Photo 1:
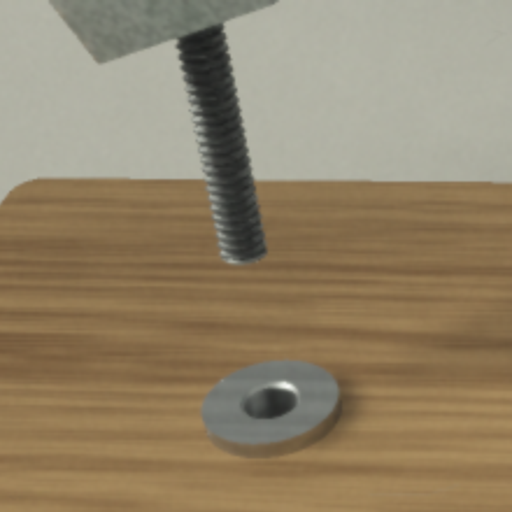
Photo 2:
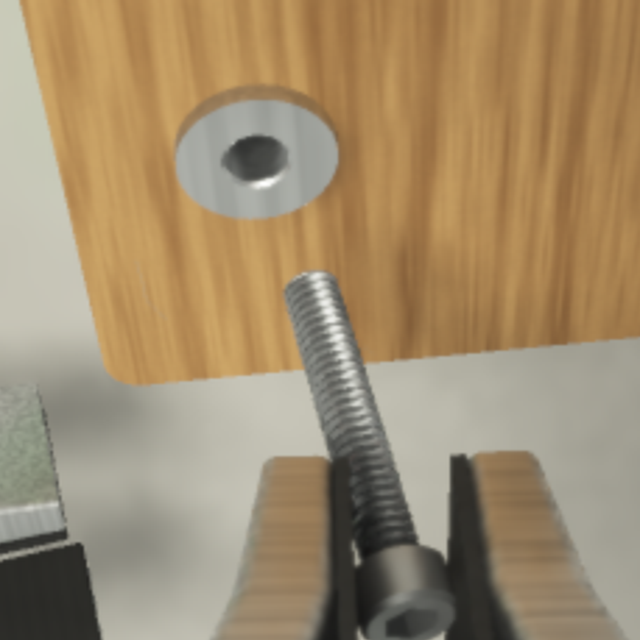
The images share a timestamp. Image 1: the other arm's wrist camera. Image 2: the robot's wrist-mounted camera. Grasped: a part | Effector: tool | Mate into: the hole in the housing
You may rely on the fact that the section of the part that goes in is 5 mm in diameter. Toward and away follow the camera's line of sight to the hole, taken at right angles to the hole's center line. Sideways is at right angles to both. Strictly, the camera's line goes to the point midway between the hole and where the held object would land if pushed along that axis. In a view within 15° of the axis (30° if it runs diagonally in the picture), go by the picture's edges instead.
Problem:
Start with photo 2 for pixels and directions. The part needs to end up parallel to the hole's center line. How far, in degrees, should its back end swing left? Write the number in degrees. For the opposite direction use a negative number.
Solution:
8
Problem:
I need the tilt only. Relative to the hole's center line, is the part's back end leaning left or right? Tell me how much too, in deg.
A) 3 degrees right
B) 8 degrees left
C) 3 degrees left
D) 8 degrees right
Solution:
D
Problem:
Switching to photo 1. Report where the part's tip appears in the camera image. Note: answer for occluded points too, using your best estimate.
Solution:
(244, 255)
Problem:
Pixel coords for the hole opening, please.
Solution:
(270, 400)
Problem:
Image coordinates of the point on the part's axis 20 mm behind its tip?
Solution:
(205, 63)
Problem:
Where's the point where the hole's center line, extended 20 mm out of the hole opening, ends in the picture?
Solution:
(226, 244)
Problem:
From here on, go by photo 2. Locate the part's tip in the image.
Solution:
(310, 287)
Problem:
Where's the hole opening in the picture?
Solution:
(256, 161)
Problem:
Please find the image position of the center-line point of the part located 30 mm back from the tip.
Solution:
(395, 569)
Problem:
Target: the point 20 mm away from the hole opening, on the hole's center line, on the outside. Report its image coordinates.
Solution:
(270, 324)
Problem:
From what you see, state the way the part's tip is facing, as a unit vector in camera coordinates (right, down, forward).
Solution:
[-0.16, -0.79, 0.60]
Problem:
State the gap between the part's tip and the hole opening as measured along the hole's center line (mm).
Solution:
16.3 mm
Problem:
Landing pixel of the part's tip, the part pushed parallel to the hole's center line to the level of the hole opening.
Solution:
(296, 157)
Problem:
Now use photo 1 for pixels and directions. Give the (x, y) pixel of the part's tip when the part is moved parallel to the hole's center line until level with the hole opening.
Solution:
(278, 380)
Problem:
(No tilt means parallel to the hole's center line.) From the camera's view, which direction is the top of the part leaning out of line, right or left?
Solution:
Right
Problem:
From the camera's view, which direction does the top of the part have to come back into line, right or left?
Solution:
Left
